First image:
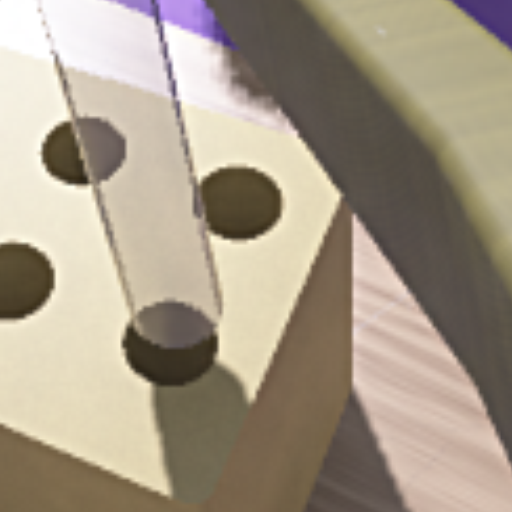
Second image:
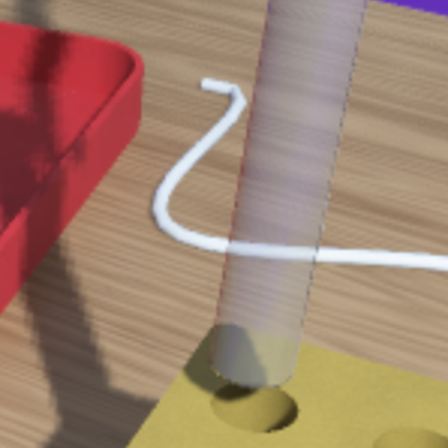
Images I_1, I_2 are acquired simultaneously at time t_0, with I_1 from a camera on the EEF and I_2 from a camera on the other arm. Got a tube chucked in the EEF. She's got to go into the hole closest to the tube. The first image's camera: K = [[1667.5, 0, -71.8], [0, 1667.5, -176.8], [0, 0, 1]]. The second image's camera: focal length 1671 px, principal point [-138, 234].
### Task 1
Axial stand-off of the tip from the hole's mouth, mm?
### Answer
8 mm

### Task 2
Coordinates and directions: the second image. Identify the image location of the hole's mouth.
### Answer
[254, 406]

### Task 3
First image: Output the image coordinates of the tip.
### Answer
[176, 307]

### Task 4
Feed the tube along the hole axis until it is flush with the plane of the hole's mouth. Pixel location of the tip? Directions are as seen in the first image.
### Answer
[180, 337]

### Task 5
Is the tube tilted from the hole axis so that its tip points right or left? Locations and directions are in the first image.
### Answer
right

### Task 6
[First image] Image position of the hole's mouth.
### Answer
[170, 342]

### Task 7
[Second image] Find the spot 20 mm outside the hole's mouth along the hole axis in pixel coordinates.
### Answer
[266, 305]

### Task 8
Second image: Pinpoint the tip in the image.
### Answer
[250, 368]

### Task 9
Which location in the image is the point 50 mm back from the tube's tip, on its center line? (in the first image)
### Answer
[124, 107]

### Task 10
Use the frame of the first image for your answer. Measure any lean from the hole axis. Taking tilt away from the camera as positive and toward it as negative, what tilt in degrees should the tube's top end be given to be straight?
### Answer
+3.0°

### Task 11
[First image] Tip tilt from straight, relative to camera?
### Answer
3.0° away from the camera.

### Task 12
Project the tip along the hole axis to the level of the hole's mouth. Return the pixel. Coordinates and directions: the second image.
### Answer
[245, 409]

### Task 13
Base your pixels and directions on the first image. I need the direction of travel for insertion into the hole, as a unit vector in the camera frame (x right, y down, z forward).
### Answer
[0.16, 0.74, 0.65]

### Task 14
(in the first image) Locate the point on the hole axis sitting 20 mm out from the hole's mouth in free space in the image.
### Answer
[160, 266]

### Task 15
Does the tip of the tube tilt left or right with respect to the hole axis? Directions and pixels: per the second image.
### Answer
left

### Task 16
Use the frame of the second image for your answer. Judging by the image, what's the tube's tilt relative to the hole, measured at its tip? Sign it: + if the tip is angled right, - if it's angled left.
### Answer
-3.1°
